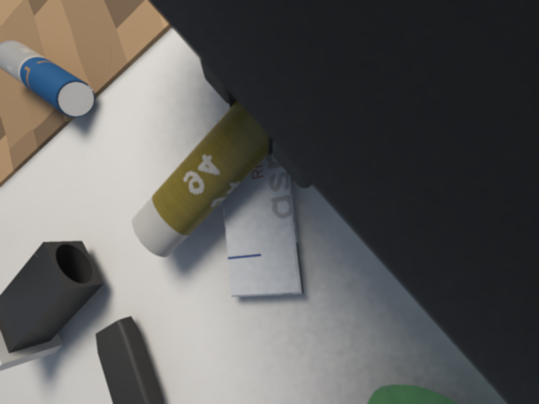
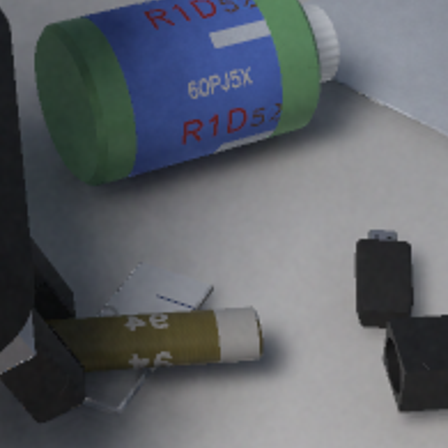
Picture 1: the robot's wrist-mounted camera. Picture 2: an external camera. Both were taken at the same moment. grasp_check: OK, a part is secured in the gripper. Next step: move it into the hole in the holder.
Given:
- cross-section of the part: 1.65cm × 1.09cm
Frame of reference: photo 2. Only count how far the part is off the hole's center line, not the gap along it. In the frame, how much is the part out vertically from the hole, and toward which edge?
10.6 mm, toward the top edge
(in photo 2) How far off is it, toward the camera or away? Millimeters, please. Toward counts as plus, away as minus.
-10.5 mm
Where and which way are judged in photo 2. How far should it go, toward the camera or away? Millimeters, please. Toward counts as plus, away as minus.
+10.5 mm
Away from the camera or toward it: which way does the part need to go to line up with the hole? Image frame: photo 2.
toward
